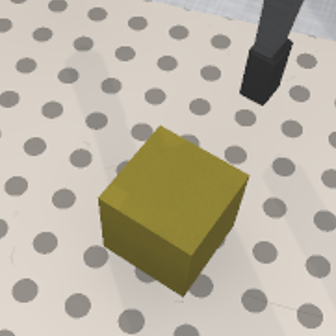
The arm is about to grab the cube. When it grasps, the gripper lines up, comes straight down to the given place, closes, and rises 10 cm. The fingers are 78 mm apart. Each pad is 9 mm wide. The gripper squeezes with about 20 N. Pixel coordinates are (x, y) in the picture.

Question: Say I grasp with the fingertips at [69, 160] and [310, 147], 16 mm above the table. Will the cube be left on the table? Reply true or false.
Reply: true
